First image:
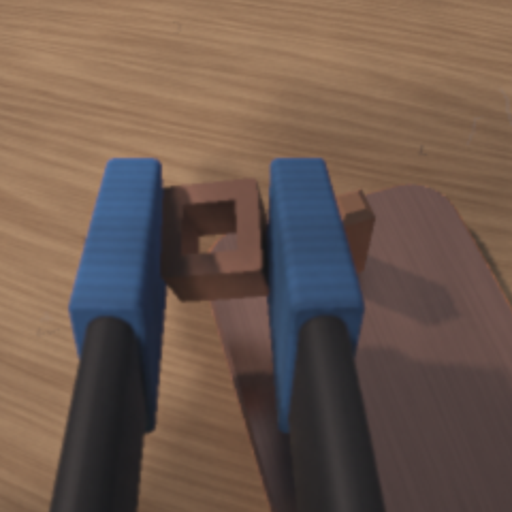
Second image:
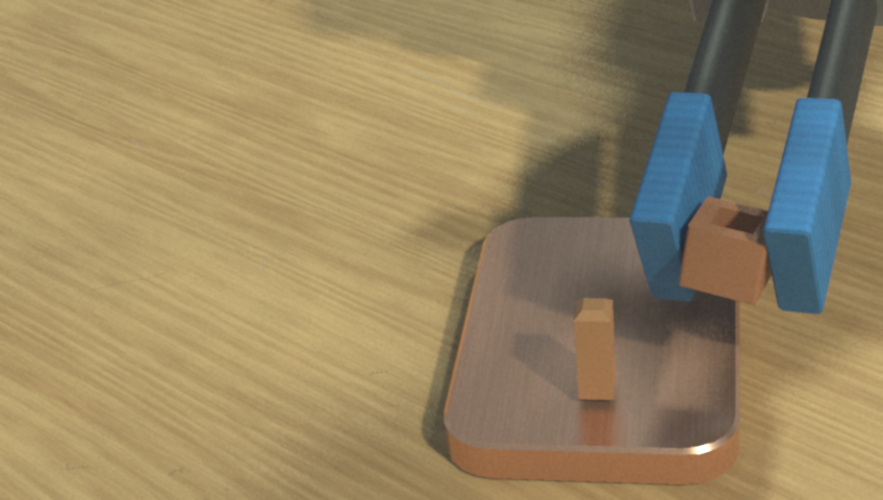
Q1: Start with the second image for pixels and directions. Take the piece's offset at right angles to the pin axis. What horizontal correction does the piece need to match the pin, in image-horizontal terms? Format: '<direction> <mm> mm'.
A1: left 25 mm
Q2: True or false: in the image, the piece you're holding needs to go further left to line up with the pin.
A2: True
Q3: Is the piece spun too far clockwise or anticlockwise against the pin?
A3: clockwise
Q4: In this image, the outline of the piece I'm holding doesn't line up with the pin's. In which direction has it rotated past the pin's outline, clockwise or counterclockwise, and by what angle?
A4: Clockwise, 14.2°.
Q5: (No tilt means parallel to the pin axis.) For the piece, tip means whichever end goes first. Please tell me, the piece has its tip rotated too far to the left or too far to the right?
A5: Too far to the left.
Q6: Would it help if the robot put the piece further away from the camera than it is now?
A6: No
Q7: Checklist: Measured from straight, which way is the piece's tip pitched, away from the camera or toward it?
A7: The tip is pitched 7.7° toward the camera.
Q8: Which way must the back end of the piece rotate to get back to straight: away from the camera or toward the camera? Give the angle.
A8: Toward the camera, 7.7°
